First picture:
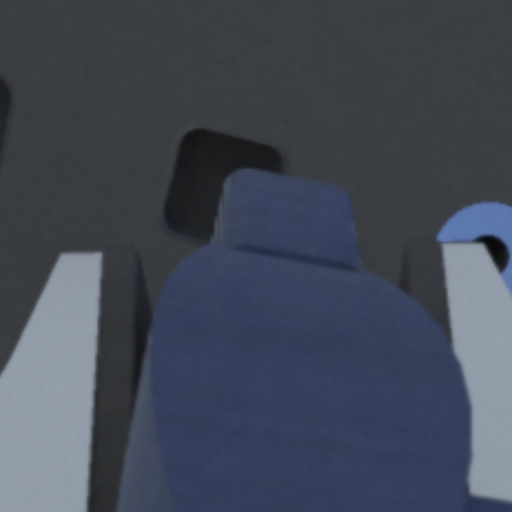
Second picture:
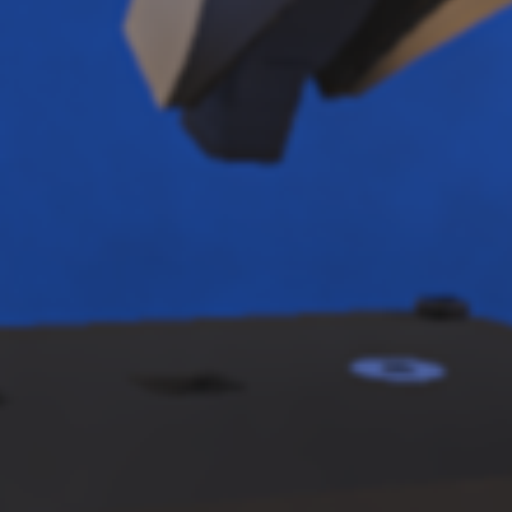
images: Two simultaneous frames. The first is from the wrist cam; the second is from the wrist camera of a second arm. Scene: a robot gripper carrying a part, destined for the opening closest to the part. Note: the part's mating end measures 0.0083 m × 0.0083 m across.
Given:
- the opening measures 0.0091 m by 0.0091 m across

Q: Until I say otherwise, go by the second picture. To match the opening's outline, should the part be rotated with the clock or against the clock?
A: with
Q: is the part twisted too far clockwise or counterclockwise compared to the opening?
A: counterclockwise
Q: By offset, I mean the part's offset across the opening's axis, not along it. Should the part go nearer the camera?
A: Yes
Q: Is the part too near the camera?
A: No
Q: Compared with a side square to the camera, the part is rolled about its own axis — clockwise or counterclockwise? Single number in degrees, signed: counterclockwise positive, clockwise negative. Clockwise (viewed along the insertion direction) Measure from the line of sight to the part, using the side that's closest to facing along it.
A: 31
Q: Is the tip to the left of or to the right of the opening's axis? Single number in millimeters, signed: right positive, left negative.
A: 3
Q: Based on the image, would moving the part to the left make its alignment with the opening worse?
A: No
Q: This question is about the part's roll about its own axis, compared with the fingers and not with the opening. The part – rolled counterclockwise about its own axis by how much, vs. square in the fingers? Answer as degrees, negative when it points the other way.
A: -14
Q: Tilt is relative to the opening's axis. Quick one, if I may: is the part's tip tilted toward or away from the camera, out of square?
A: Away
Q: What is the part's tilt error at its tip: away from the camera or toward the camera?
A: The tip is off by 18° away from the camera.
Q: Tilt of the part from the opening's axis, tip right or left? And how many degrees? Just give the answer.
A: left, 13 deg
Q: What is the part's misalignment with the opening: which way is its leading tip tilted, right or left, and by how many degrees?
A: Left, 13 degrees
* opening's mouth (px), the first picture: (223, 190)
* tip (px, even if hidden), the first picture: (278, 230)
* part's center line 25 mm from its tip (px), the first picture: (287, 481)
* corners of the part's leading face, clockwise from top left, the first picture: (231, 164), (352, 188), (322, 291), (207, 270)
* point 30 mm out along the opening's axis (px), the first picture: (215, 235)
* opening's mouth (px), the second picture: (185, 382)
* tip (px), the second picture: (229, 142)
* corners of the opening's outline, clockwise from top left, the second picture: (122, 375), (209, 370), (249, 389), (160, 394)
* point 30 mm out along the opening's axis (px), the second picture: (194, 59)
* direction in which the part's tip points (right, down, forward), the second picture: [-0.29, 0.80, 0.53]
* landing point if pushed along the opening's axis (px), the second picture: (222, 379)
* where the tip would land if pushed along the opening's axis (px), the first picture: (270, 197)
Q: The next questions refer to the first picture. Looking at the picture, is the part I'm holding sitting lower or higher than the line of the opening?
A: lower
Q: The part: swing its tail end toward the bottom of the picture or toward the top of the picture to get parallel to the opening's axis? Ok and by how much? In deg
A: up, 22 deg
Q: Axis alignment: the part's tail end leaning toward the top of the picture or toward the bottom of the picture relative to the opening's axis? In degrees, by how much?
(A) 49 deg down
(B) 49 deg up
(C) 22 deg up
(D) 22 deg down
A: D
